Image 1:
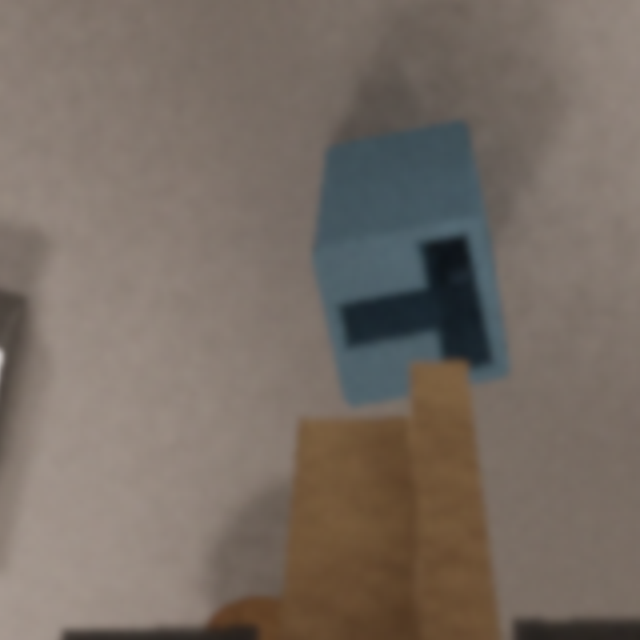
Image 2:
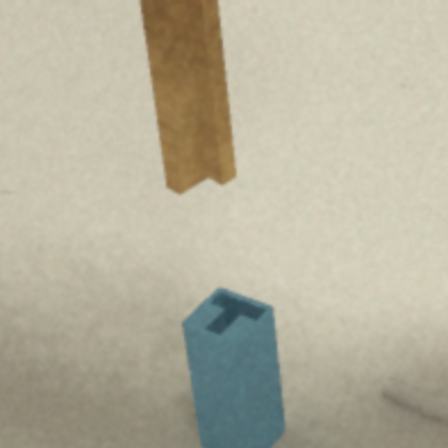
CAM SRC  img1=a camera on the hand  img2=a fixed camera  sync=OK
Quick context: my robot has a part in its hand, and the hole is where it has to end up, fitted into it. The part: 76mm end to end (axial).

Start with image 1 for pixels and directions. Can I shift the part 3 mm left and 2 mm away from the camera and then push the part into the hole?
No. That move goes the wrong way. Twist the part 11 degrees counterclockwise, as seen from its rear end. Shift the part 3 mm right and 2 mm away from the camera. Then slide it straight in.
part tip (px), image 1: (382, 442)
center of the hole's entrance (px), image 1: (412, 313)
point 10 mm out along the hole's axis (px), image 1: (412, 346)
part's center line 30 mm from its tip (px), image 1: (385, 605)
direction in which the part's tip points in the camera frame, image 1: [-0.03, -0.29, 0.96]
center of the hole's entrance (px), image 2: (228, 315)
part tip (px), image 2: (194, 178)
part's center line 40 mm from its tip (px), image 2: (174, 17)
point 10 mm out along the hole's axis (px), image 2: (224, 283)
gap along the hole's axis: 40 mm
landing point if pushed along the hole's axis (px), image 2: (213, 316)
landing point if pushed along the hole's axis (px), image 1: (385, 290)
